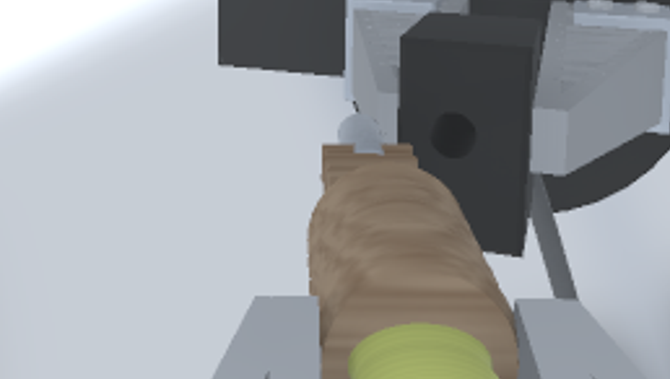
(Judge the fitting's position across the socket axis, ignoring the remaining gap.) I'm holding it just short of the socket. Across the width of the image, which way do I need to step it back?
To the right.
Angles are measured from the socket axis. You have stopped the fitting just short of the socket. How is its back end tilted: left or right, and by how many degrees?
Right, 19°
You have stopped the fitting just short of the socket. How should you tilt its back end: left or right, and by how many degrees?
Left, 19°
